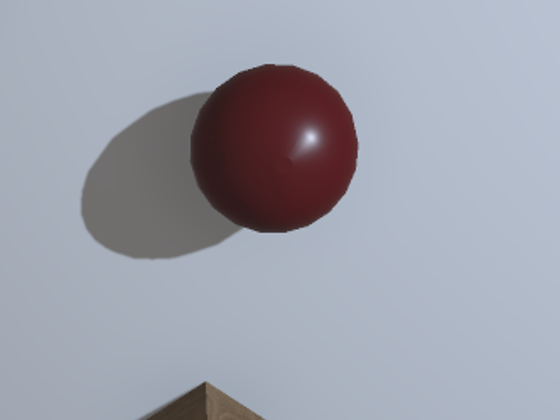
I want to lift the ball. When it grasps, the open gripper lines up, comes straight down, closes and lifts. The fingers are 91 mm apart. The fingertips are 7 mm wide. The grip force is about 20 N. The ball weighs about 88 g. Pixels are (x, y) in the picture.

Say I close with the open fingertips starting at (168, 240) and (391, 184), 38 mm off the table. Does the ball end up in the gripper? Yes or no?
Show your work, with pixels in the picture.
Way in: clear.
The fingers overlap it by 20 mm from their tips.
They meet a corner or a slope.
That's too steep for friction to hold.
Answer: No
